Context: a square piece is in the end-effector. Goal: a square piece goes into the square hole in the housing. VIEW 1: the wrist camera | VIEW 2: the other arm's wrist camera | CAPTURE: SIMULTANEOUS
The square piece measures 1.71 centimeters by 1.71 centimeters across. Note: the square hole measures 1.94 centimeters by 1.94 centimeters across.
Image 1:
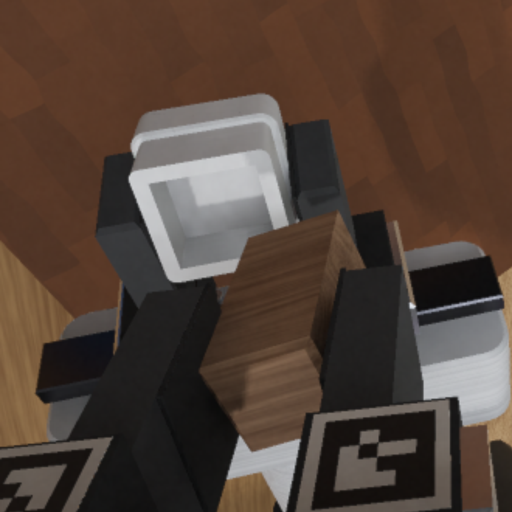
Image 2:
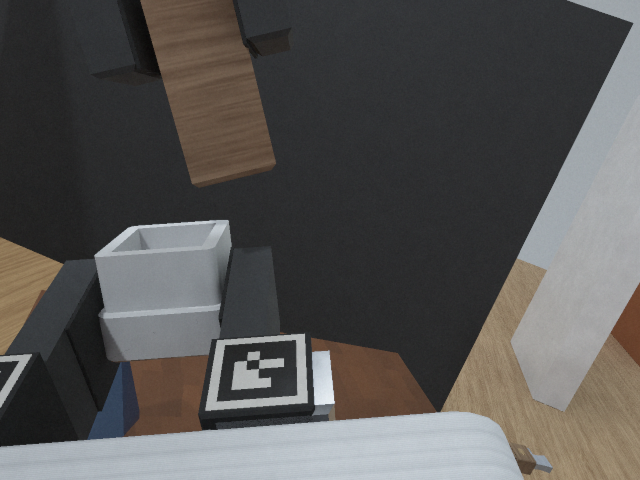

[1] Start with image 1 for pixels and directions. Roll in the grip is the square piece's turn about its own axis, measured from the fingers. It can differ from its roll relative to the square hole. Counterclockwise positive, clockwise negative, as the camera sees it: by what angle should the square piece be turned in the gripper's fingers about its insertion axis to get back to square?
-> -12°
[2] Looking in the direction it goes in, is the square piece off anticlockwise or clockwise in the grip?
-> anticlockwise
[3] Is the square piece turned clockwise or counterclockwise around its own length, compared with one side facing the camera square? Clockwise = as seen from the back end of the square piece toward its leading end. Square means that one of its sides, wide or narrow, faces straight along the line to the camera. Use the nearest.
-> counterclockwise
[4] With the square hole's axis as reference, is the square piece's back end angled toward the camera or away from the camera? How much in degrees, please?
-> toward, 1°
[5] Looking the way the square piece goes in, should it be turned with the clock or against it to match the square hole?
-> With it
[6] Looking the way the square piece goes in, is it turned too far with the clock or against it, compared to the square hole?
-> Against it
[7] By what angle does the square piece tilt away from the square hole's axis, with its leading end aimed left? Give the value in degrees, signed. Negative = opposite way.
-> -9
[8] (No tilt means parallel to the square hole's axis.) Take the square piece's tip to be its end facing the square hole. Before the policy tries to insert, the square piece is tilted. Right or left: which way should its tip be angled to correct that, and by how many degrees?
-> Left, 9 degrees
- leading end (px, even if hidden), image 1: (313, 259)
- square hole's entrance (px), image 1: (216, 218)
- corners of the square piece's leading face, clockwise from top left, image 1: (258, 237), (335, 213), (367, 279), (293, 301)
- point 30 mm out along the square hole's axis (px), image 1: (204, 313)
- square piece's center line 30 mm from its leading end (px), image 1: (287, 363)
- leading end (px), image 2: (232, 176)
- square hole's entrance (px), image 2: (167, 236)
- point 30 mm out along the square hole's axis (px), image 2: (147, 102)
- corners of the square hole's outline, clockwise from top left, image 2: (110, 252), (138, 228), (216, 223), (202, 245)
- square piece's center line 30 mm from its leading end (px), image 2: (194, 31)
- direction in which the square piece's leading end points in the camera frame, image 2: [0.22, 0.95, 0.23]
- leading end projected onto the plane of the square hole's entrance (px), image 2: (239, 236)
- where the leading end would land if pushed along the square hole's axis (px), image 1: (311, 221)
